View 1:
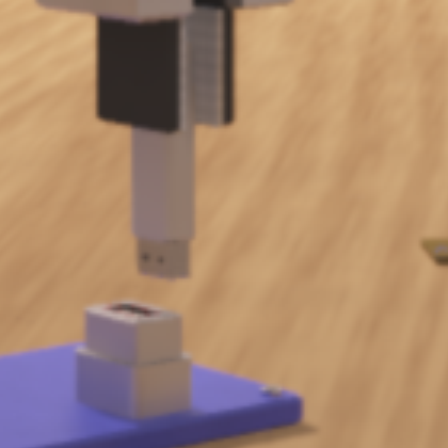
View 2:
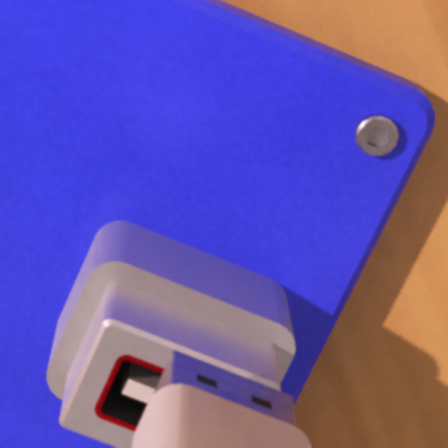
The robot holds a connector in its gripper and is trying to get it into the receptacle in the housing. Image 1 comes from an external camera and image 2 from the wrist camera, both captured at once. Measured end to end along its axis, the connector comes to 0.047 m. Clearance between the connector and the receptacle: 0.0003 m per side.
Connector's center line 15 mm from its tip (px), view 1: (163, 200)
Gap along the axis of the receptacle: 6.7 mm
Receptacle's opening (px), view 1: (133, 310)
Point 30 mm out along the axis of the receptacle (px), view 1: (131, 160)
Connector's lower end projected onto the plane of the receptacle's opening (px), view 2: (219, 360)
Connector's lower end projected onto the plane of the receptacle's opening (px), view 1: (164, 308)
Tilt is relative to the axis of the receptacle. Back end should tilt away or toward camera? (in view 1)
toward
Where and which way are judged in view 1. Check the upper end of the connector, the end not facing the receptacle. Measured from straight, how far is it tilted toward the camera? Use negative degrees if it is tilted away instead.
-2°
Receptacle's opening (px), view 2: (169, 407)
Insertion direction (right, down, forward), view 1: [0.02, 0.98, 0.21]
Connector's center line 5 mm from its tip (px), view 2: (221, 427)
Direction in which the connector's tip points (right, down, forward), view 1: [0.02, 0.98, 0.17]
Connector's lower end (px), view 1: (163, 275)
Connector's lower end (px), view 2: (221, 398)
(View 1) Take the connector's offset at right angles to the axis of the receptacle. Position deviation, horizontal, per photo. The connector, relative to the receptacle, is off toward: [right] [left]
Right
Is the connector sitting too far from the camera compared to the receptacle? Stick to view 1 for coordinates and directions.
Yes
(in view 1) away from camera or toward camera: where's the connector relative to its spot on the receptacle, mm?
away from camera, 2.0 mm
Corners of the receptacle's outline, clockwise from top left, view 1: (103, 307), (127, 303), (162, 313), (139, 317)
